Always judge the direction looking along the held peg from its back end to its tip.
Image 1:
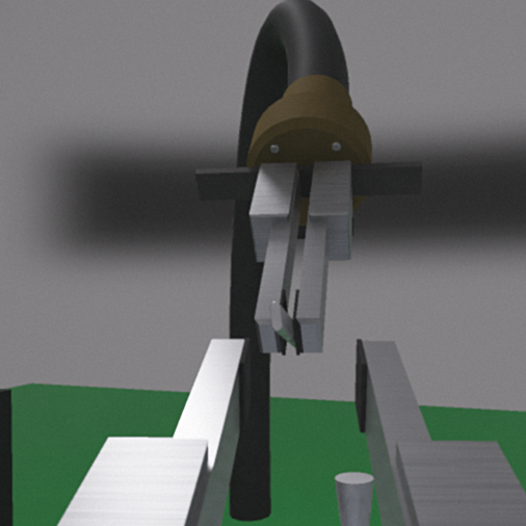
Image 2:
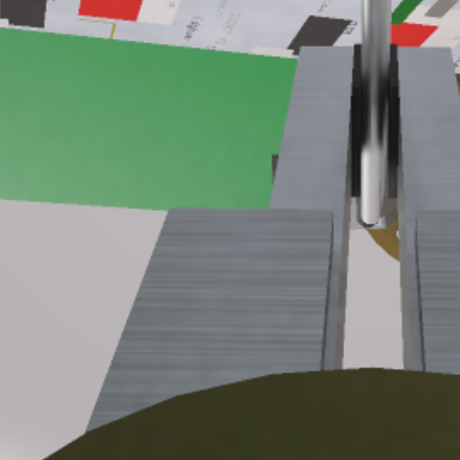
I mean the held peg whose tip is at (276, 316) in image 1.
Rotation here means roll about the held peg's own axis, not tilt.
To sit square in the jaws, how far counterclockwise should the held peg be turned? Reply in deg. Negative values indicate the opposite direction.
7
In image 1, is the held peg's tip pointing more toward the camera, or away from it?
toward
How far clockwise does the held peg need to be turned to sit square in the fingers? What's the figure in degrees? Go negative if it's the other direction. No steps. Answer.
-7
